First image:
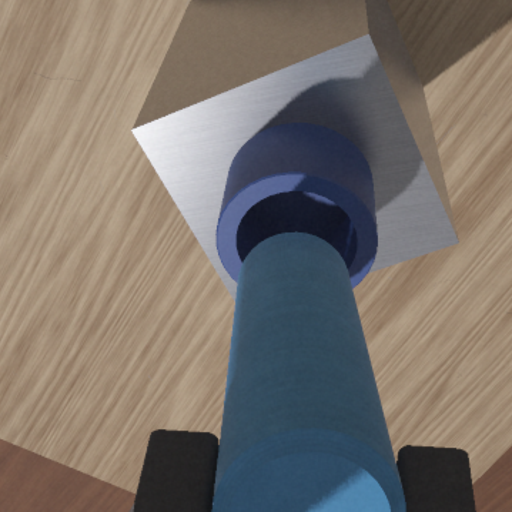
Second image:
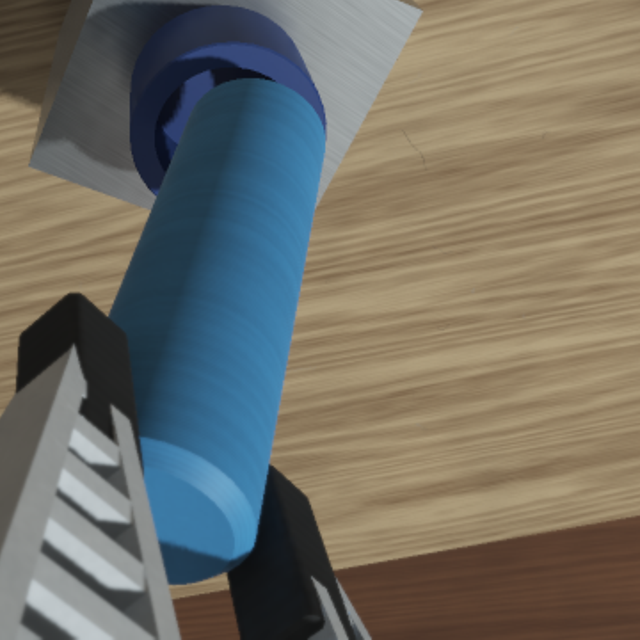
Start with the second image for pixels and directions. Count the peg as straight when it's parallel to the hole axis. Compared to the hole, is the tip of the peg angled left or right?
Right.

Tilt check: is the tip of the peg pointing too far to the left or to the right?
right

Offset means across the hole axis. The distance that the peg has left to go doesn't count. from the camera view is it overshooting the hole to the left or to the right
to the right

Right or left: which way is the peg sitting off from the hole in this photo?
right

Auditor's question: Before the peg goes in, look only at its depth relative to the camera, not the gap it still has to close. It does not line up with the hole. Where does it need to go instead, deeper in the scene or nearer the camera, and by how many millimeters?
Deeper in the scene, 2.3 mm

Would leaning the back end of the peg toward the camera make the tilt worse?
No

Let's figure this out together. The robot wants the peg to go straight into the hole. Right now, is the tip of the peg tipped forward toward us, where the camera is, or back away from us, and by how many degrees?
Forward toward us, 5 degrees.
